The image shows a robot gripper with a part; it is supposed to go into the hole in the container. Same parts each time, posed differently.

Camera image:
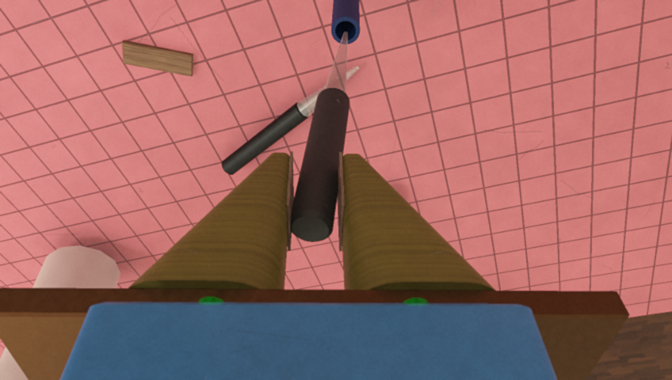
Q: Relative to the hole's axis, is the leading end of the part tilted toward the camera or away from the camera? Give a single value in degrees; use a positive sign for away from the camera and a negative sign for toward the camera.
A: 0

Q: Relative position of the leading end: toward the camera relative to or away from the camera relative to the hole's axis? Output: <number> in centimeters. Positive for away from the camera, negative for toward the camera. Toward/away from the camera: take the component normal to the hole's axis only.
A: -0.21
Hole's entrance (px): (345, 30)

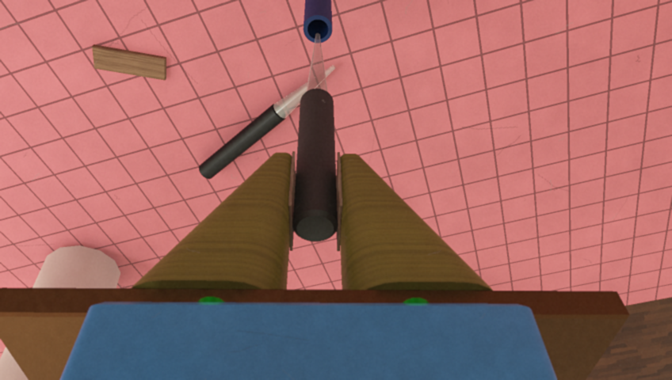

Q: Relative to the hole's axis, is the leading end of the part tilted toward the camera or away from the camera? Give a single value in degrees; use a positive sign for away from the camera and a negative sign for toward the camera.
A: 0

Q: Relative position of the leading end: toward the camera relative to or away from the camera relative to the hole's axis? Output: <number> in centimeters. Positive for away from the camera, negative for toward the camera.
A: 0.00
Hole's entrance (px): (317, 29)
